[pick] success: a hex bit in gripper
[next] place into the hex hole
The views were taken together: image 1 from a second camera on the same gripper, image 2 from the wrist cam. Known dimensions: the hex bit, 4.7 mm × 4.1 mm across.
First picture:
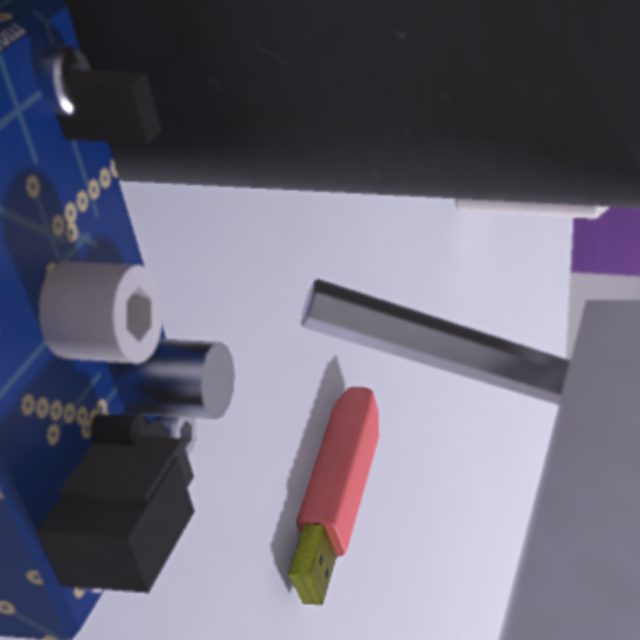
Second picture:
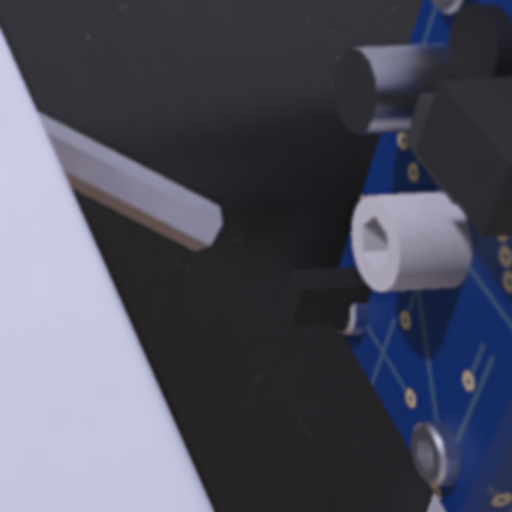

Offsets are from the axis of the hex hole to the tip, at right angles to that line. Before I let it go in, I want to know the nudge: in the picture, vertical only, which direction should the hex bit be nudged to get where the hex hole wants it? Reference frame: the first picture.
Down
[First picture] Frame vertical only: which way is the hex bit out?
Toward the top
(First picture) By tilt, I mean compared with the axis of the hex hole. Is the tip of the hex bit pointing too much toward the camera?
Yes
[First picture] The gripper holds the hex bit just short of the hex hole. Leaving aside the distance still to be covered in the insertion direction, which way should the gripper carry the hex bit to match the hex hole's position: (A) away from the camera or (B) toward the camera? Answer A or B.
B
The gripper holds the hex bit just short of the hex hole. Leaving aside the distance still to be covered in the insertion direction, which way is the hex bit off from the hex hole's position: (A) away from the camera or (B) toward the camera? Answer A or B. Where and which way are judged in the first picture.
A
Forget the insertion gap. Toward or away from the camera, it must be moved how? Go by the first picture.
Toward the camera
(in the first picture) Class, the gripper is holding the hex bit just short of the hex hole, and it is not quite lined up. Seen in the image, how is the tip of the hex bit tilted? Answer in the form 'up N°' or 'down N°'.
up 14°
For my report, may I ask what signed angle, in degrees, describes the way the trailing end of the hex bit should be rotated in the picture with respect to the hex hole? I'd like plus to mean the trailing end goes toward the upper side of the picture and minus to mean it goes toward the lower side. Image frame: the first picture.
+14°
